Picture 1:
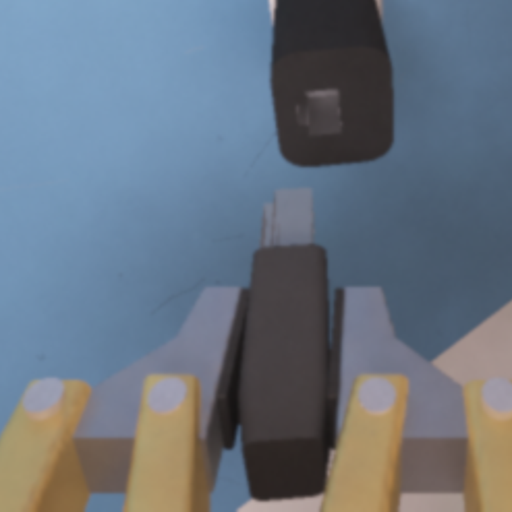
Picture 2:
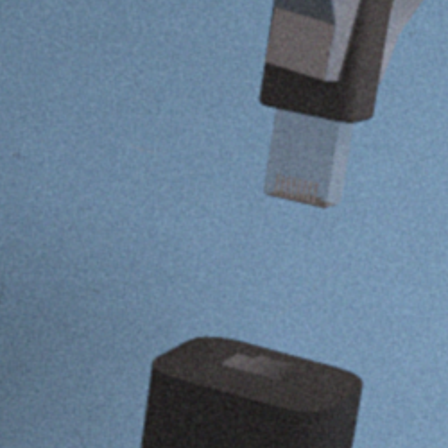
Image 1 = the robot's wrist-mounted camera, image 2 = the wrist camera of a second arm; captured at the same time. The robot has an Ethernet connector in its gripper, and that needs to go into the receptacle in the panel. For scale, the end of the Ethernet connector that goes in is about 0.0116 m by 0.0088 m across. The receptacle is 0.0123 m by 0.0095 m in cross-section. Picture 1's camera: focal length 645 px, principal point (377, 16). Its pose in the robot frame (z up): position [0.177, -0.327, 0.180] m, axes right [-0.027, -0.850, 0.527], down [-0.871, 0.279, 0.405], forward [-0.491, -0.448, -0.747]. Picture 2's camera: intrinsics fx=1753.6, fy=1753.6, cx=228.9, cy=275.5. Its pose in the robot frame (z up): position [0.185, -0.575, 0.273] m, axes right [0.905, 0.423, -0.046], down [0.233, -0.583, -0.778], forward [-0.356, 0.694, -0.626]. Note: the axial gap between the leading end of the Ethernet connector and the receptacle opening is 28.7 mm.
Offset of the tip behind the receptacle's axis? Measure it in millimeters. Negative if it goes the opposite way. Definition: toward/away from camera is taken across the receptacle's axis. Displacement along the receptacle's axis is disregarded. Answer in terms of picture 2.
6
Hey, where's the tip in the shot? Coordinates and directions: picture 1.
(295, 210)
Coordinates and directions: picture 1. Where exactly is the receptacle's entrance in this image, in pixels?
(323, 113)
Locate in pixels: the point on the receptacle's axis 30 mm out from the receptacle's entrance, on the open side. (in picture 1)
(329, 213)
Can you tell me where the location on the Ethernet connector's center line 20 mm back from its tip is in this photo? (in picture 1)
(291, 306)
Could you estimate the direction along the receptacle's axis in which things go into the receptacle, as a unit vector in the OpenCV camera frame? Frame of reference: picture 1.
[-0.11, -0.49, 0.87]
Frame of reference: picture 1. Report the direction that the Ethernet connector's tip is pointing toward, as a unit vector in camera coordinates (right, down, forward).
[-0.08, -0.49, 0.87]
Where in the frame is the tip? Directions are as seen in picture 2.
(301, 199)
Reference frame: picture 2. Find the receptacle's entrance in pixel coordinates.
(261, 367)
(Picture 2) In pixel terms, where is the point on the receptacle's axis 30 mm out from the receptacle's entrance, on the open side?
(287, 197)
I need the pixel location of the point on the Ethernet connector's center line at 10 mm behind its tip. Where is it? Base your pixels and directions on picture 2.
(310, 141)
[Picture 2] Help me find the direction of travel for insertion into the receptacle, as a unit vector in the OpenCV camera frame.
[-0.14, 0.95, 0.27]
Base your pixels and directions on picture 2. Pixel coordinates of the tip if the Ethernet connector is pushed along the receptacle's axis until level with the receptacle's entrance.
(276, 359)
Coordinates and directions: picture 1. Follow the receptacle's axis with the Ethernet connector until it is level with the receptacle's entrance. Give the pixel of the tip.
(295, 115)
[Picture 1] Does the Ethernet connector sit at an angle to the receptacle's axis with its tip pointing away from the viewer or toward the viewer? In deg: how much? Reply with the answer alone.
1° toward
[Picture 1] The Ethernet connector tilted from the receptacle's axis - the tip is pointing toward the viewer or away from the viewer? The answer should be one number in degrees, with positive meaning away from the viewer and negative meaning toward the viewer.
-1
